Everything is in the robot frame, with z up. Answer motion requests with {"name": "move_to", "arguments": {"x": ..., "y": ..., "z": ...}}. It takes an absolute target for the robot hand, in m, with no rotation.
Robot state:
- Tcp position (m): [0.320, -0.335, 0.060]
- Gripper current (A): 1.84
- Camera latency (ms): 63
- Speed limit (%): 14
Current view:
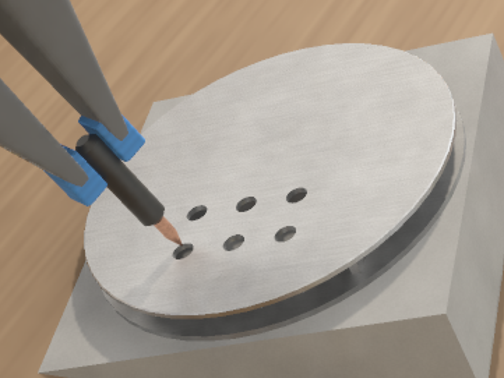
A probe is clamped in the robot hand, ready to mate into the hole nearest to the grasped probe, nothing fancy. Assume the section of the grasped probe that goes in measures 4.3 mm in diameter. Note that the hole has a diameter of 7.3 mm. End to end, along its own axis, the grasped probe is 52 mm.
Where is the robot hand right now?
[0.320, -0.335, 0.060]
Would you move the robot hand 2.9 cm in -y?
{"name": "move_to", "arguments": {"x": 0.320, "y": -0.364, "z": 0.060}}
